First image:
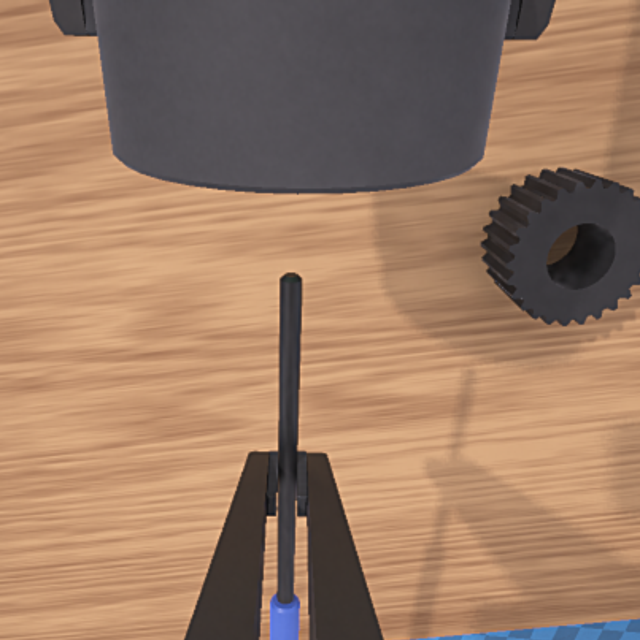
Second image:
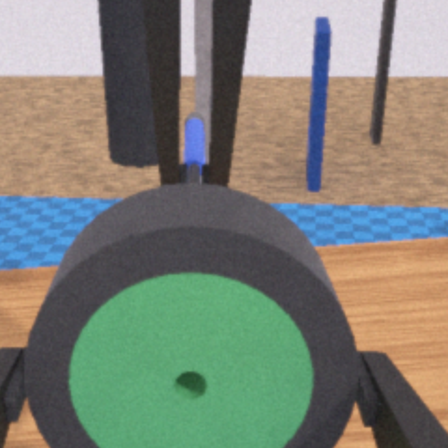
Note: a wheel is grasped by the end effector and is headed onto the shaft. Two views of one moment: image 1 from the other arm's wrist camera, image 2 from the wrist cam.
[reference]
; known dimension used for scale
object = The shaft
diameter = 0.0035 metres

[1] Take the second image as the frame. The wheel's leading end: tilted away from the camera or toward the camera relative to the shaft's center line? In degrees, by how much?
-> away, 3 degrees
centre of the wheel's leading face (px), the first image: [297, 149]
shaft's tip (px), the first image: [291, 274]
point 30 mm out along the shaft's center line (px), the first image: [295, 42]
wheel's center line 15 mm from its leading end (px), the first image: [299, 19]
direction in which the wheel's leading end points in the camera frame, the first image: [-0.01, 0.84, 0.54]
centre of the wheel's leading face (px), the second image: [191, 319]
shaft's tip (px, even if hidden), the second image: [193, 275]
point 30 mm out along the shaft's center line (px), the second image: [193, 358]
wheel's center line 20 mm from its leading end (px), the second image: [190, 379]
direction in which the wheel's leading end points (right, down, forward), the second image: [0.02, -0.43, 0.90]
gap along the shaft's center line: 17.5 mm
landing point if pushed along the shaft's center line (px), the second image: [191, 276]
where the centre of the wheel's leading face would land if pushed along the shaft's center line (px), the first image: [294, 274]
